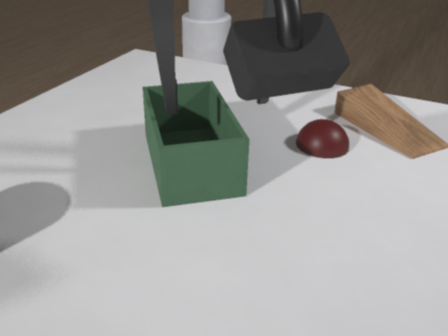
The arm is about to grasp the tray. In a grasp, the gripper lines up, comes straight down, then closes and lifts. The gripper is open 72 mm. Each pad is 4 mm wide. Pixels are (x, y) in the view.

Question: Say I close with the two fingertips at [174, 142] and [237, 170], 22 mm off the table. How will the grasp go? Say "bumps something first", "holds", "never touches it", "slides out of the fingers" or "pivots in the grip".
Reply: bumps something first
